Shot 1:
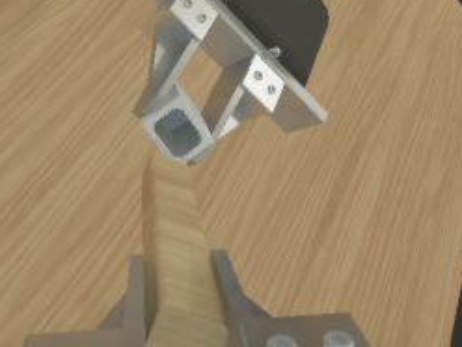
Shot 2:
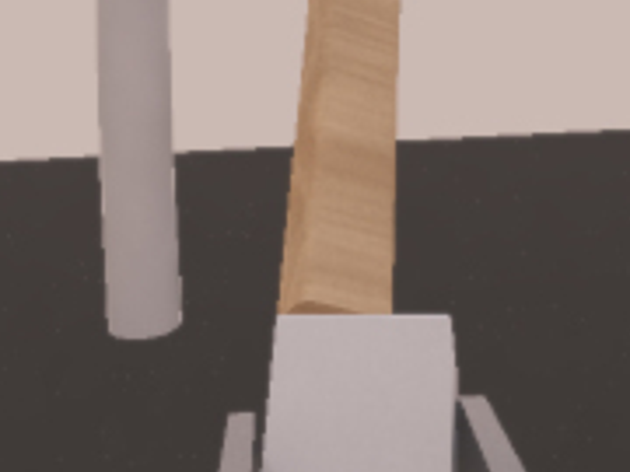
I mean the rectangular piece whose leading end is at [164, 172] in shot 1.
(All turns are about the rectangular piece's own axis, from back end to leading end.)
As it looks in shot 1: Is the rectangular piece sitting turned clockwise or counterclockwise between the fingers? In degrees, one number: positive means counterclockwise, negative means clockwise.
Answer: -22.3
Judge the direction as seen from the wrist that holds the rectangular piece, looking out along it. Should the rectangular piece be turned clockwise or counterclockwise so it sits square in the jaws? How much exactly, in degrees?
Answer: Counterclockwise, 22.3°
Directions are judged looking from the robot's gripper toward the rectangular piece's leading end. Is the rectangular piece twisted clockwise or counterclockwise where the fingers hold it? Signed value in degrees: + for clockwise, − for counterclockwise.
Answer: 22.3
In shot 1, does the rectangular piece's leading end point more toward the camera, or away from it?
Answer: Away
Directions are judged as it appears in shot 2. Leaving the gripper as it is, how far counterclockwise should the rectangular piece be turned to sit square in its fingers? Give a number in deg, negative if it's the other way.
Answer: -22.3
